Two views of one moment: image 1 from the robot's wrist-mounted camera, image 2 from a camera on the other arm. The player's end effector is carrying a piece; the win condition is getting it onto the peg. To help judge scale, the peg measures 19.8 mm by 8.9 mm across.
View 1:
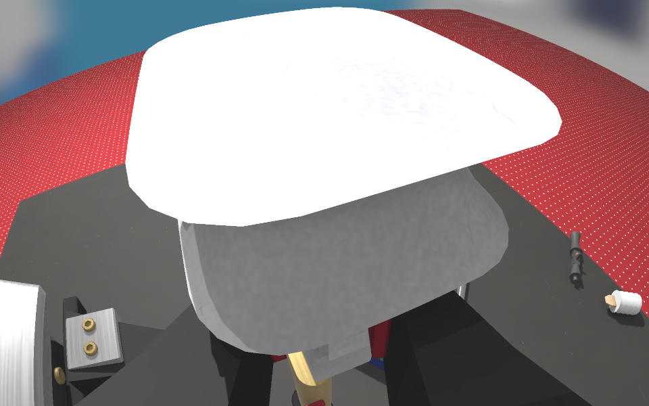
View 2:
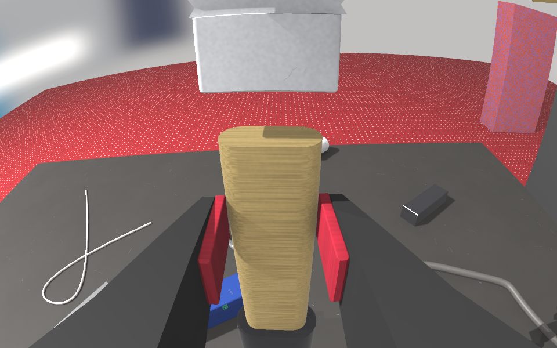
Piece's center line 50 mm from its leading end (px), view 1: x=316, y=140
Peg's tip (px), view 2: x=269, y=135
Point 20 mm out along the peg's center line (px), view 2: x=267, y=28
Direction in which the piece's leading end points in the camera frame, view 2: [0.01, 0.84, 0.55]
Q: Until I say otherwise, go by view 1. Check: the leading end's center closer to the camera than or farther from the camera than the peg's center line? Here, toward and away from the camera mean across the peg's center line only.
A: Farther
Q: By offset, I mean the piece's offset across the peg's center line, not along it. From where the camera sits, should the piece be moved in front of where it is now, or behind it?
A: in front
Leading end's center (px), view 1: x=323, y=327
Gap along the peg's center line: 9.1 mm
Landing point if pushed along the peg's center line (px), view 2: x=270, y=125
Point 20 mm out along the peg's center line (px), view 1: x=299, y=311
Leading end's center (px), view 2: x=269, y=81
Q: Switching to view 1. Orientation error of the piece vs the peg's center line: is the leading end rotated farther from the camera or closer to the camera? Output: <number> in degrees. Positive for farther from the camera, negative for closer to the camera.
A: 0
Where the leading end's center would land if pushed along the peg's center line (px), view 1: x=323, y=343
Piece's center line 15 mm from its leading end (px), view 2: x=268, y=3
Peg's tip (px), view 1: x=305, y=350
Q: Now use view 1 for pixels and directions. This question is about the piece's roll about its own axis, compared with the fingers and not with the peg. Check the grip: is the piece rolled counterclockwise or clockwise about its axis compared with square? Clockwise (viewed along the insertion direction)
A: Counterclockwise
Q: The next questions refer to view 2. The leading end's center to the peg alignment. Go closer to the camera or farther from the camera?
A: Closer
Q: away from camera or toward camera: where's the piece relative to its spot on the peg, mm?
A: away from camera, 5.0 mm
